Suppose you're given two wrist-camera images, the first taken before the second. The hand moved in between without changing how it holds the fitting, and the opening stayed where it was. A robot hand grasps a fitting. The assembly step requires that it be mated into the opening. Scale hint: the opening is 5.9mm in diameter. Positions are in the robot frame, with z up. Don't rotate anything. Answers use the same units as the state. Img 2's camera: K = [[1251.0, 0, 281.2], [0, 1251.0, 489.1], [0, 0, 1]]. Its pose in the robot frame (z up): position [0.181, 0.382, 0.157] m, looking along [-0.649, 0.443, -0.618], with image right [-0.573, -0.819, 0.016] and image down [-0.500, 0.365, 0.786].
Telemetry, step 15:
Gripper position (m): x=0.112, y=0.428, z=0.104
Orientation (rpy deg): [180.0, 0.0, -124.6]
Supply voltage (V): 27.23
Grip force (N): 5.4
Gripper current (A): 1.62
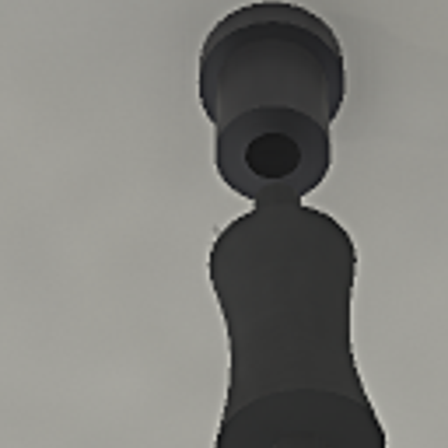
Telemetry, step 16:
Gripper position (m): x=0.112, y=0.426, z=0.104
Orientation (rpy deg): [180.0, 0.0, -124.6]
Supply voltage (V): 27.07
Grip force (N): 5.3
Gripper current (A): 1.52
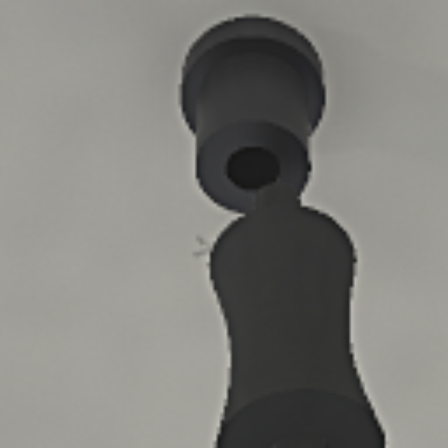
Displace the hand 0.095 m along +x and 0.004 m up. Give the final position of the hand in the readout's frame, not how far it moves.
x=0.207, y=0.426, z=0.108

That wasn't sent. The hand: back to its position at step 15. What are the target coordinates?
x=0.112, y=0.428, z=0.104

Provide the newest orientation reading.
[180.0, 0.0, -124.6]

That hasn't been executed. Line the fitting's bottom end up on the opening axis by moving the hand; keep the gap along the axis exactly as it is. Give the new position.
x=0.115, y=0.427, z=0.104
